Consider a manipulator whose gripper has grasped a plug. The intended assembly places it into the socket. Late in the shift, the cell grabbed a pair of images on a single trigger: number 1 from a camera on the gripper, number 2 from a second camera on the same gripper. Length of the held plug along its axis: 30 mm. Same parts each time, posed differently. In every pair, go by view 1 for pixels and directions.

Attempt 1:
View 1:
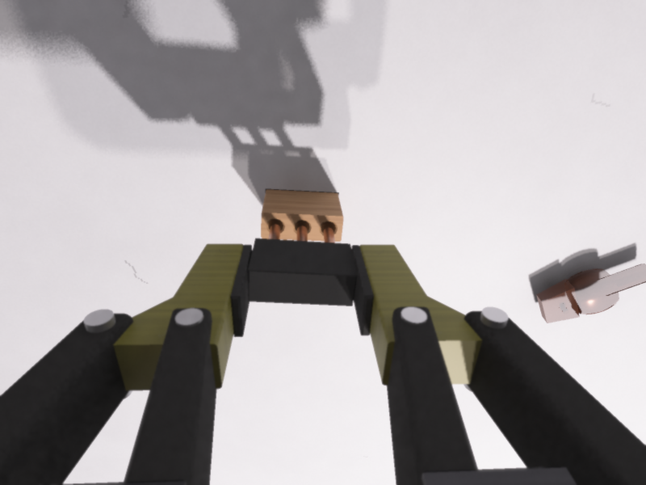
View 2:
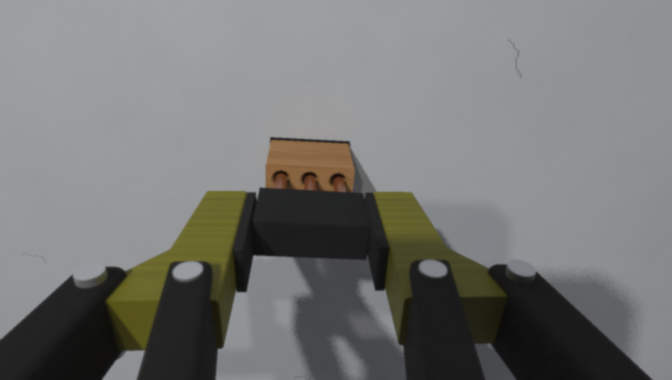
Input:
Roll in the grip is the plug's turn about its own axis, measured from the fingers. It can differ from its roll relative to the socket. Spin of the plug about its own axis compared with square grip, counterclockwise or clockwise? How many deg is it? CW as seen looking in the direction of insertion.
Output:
Clockwise, 3.3°
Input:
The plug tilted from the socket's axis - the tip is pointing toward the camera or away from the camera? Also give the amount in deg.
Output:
0.0°
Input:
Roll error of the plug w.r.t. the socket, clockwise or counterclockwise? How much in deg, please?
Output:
Clockwise, 0.9°
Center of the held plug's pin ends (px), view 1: (302, 230)
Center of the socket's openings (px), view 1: (302, 227)
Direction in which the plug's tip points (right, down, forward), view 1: [-0.05, -0.48, 0.88]

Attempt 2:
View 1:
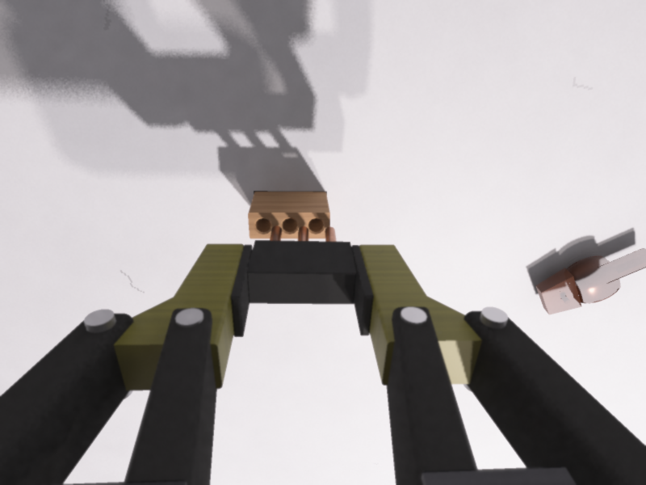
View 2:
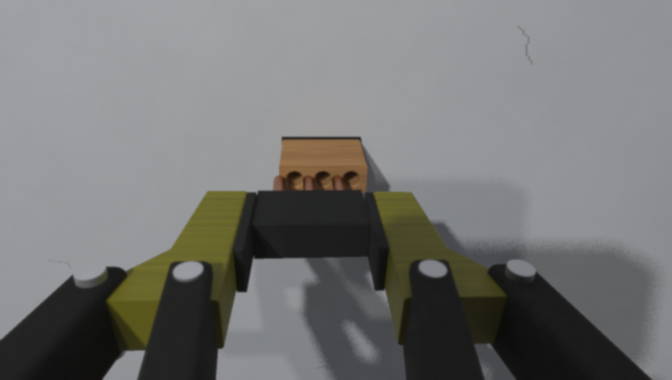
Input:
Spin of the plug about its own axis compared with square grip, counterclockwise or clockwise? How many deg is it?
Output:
0.0°
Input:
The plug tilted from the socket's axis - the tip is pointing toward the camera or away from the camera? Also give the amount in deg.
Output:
Toward, 1.9°
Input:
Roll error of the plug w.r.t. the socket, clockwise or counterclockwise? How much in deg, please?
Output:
Clockwise, 0.7°
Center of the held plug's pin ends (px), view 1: (303, 230)
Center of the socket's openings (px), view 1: (289, 225)
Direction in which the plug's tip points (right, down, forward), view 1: [-0.03, -0.47, 0.88]

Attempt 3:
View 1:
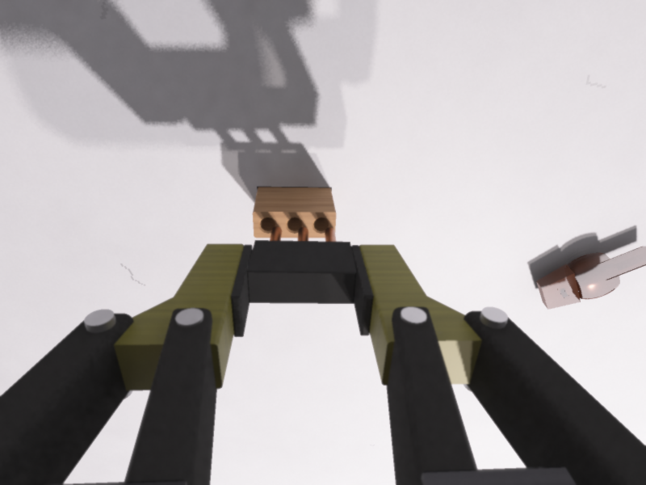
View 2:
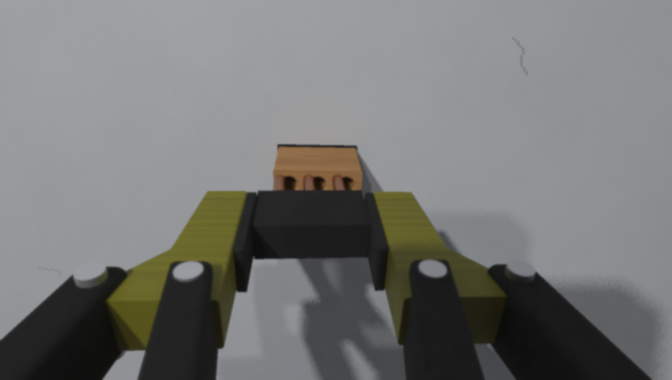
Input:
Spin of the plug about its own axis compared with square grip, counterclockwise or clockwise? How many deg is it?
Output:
0.0°
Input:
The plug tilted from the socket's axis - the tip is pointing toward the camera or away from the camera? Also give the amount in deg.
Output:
Away, 2.6°
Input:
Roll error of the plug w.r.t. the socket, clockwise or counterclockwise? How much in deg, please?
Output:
0.0°
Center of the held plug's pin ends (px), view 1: (303, 231)
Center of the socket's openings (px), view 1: (294, 225)
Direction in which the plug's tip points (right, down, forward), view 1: [-0.04, -0.46, 0.89]

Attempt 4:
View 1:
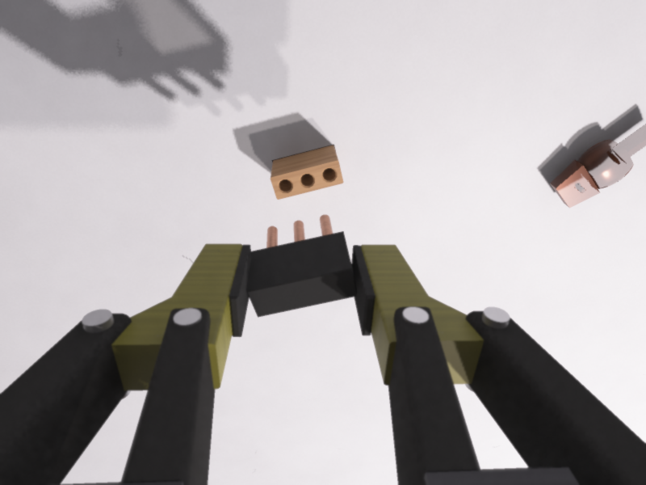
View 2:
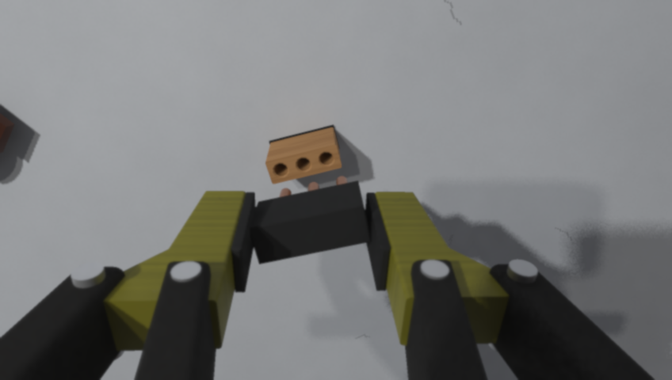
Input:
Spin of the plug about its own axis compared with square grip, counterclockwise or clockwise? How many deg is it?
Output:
Counterclockwise, 13.8°
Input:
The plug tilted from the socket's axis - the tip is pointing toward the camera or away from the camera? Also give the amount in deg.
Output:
Toward, 5.7°
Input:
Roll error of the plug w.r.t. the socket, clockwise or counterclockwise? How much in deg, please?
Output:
Clockwise, 1.8°
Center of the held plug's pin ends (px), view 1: (298, 224)
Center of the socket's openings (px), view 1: (307, 180)
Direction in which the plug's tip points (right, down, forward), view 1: [-0.09, -0.57, 0.81]

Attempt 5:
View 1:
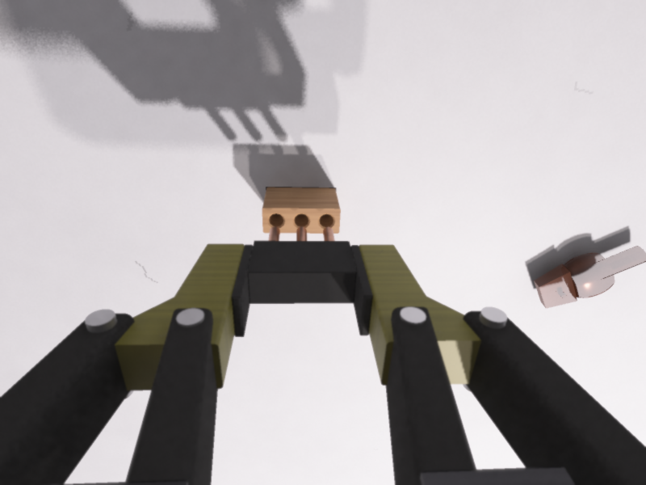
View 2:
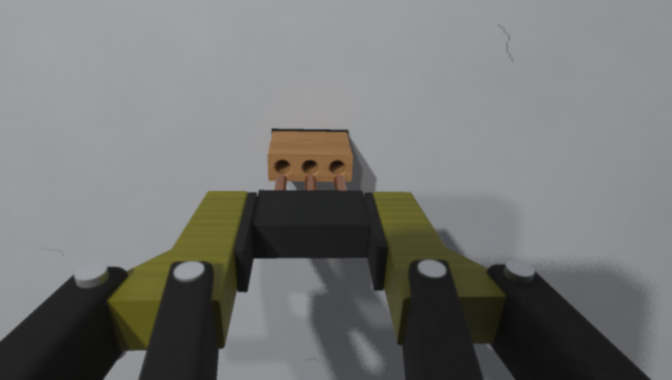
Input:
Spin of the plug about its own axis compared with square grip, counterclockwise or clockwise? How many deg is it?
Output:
0.0°
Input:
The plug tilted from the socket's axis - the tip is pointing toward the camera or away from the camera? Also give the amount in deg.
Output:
0.0°
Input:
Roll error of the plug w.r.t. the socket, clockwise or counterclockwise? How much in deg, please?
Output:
0.0°
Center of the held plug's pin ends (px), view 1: (301, 231)
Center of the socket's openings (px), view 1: (301, 221)
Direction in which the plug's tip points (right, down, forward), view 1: [-0.06, -0.46, 0.88]
